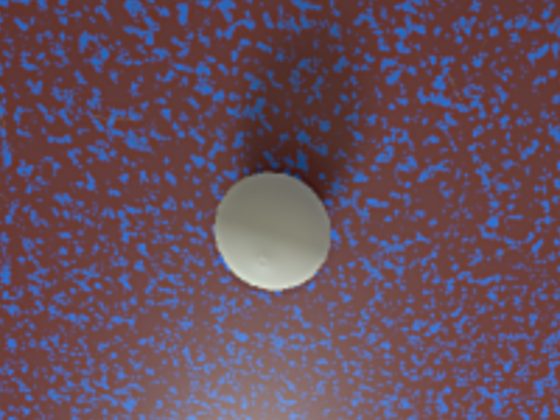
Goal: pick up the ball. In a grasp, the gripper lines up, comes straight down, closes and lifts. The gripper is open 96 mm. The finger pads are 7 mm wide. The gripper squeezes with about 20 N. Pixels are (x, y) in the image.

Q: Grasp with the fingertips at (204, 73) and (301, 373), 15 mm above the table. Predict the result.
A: It's held firmly, and lifts cleanly.
